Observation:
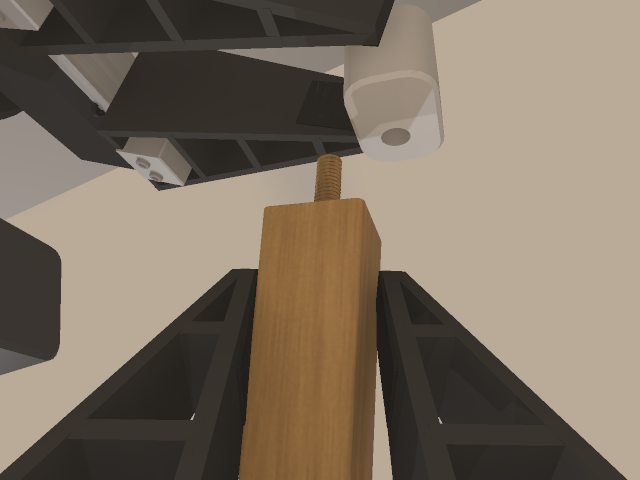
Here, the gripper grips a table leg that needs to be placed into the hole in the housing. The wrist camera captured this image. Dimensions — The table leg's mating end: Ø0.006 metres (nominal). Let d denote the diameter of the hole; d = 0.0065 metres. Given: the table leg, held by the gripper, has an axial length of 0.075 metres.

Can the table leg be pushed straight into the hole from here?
No. Swing the table leg's back end 2 degrees right, pivoting on its leading end. Shift the table leg 15.0 mm right and 6.3 mm toward the camera. Then guide it straight in.
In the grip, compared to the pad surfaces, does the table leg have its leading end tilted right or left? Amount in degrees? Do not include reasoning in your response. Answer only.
right, 3 degrees
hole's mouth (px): (395, 137)
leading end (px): (329, 161)
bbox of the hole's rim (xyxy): [381, 128, 410, 145]
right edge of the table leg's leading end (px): (342, 161)
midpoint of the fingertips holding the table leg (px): (318, 297)
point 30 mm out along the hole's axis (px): (402, 262)
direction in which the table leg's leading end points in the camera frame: [0.06, -0.90, 0.44]
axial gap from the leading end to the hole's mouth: 1.5 mm
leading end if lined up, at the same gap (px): (396, 142)
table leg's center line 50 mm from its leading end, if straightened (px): (325, 380)
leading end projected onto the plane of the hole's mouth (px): (329, 155)
